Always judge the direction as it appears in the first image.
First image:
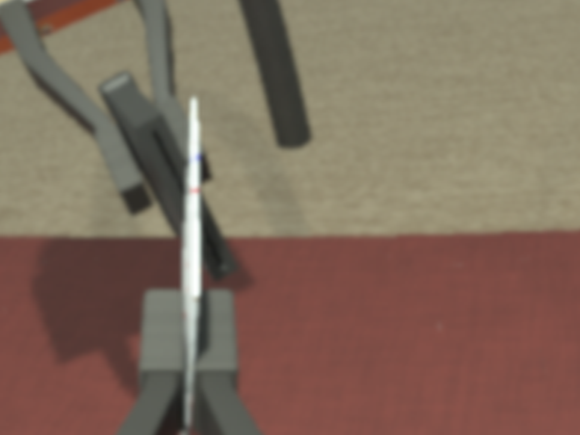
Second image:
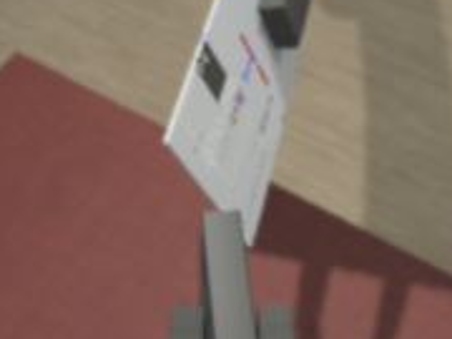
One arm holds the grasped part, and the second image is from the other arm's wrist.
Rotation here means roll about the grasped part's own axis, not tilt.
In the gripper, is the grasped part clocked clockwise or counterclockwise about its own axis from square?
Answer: clockwise

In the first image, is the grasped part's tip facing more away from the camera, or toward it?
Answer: away
